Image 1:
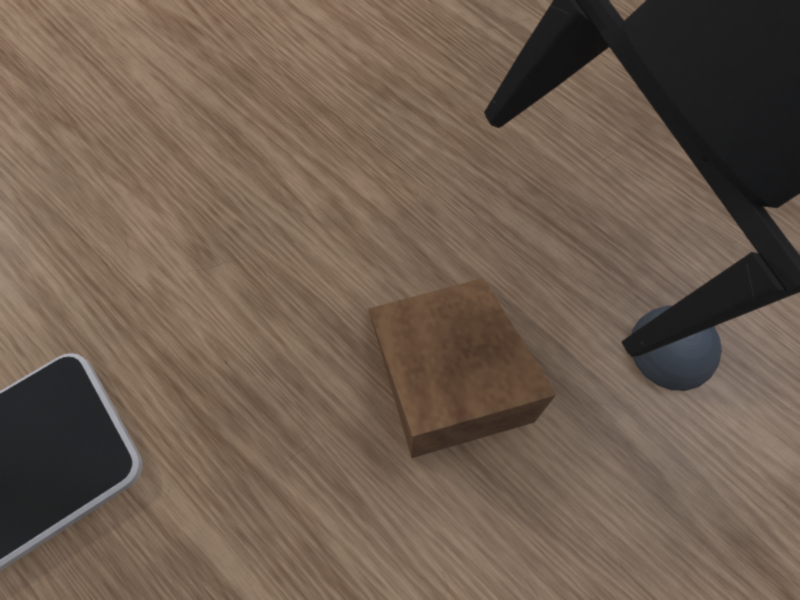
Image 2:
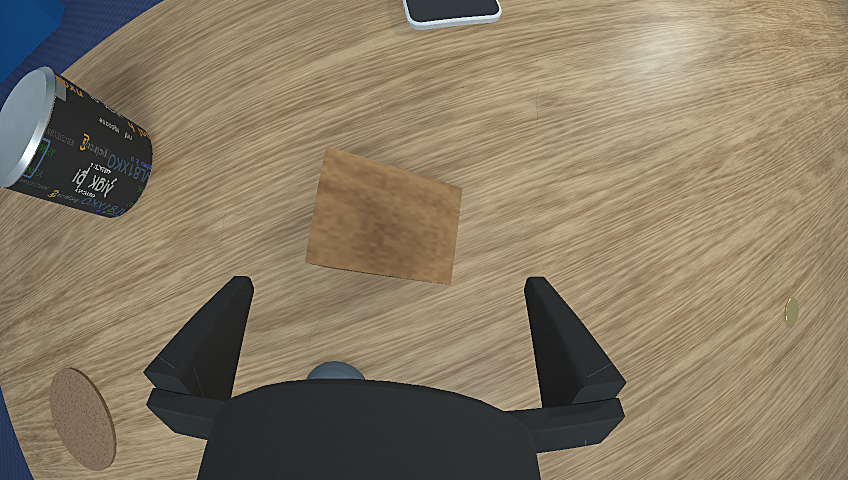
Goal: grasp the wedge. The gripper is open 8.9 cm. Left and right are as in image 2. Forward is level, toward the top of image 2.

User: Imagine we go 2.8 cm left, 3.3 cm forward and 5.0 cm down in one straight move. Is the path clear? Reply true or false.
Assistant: true
